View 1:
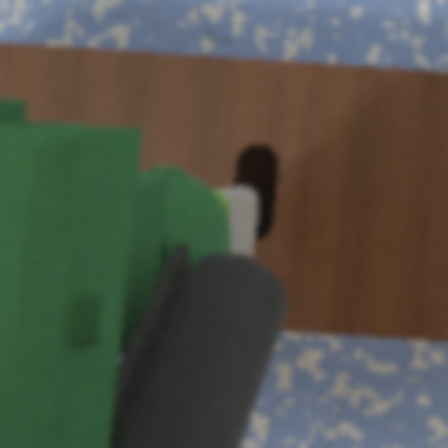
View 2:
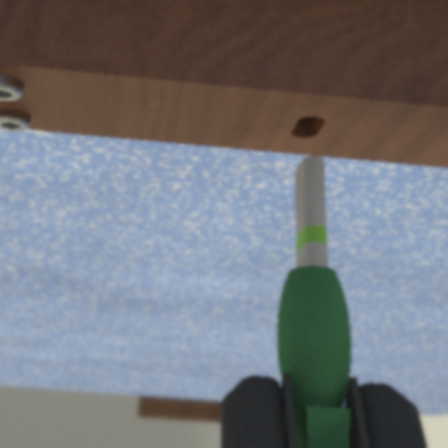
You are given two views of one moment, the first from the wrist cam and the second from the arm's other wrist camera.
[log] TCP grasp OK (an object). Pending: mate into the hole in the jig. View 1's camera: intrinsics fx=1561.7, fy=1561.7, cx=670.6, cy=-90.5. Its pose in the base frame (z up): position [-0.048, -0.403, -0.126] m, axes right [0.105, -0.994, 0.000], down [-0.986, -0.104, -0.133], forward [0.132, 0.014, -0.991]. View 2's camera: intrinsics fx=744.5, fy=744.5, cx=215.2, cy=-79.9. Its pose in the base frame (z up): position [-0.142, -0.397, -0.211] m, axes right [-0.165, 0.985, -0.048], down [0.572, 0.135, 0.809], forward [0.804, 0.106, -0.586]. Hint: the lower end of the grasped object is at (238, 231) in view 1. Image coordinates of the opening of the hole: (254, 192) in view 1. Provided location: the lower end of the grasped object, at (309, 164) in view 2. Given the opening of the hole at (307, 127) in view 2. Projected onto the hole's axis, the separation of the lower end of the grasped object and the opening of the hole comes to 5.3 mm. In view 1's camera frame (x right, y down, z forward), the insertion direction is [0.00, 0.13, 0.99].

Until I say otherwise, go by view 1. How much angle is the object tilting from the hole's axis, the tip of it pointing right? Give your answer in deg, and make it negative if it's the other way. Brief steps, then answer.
Tip at (238, 231)
30 mm back along its center line: (81, 272)
If it were straight, that would be at (81, 272)
The difference has a component of 0.3 px right
At about 19.18 px/mm, that's 0.3 / 19.18 = 0.0 mm
Its rear end leans asin(0.0 / 30) = 0° that way
Answer: 0

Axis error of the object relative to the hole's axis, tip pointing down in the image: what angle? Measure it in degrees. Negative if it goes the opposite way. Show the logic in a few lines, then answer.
Tip at (238, 231)
30 mm back along its center line: (81, 272)
If it were straight, that would be at (81, 272)
The difference has a component of 0.3 px down in the image
At about 19.63 px/mm, that's 0.3 / 19.63 = 0.0 mm
Its rear end leans asin(0.0 / 30) = 0° that way
Answer: 0

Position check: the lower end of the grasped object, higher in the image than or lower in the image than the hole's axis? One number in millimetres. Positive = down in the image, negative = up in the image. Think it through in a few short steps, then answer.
Tip at (238, 231), hole at (254, 192)
Gap along the axis ≈ 5.3 mm
Pushed straight in, it lands at (258, 226)
Its miss has a component of 33.9 px down in the image
Scale that way ≈ 13.62 px/mm
Offset = 33.9 / 13.62 = 2.5 mm
Answer: +2.5

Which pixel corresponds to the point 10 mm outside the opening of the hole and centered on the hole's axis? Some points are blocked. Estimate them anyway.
(216, 199)

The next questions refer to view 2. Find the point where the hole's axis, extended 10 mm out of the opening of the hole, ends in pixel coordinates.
(310, 213)

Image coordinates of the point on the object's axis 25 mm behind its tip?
(315, 428)

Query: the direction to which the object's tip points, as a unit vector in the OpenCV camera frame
[0.05, -0.81, 0.59]

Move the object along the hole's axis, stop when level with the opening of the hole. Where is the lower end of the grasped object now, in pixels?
(308, 119)
